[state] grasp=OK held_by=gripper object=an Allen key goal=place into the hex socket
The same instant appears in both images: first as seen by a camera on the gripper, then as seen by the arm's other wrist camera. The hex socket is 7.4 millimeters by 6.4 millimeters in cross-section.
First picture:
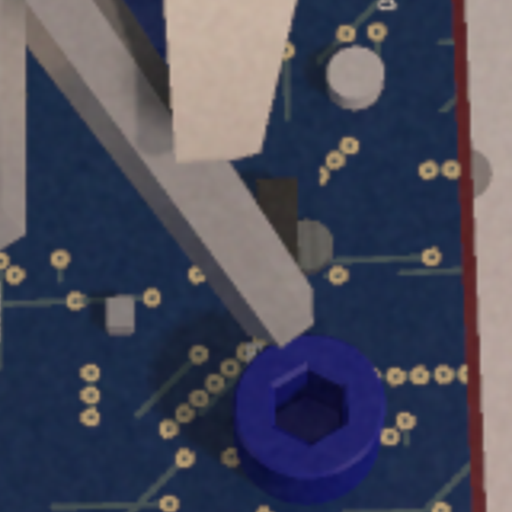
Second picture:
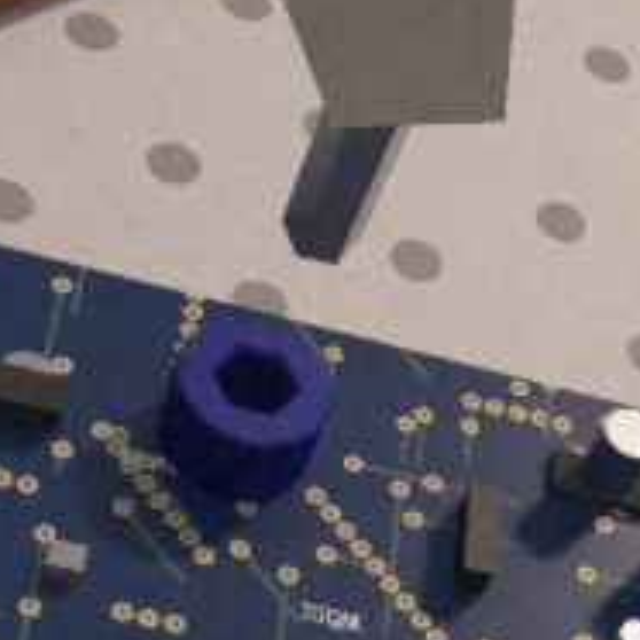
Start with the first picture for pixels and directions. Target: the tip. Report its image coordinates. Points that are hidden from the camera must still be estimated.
(281, 313)
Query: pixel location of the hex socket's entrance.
(308, 403)
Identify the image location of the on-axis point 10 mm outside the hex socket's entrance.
(310, 365)
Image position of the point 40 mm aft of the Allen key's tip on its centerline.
(112, 75)
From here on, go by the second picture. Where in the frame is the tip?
(320, 231)
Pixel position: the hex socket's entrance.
(255, 379)
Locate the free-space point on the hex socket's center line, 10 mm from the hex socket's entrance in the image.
(282, 308)
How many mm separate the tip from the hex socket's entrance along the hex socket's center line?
23 mm
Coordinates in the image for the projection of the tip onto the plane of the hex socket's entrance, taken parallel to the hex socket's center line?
(255, 404)
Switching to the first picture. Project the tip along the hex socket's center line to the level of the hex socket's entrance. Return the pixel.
(279, 408)
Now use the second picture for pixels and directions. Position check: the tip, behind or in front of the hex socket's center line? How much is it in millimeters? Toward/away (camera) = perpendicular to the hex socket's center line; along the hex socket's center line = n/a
in front, 3 mm
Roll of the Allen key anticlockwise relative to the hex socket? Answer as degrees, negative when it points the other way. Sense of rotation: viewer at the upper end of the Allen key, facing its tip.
1
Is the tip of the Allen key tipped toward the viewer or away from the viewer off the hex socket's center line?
away
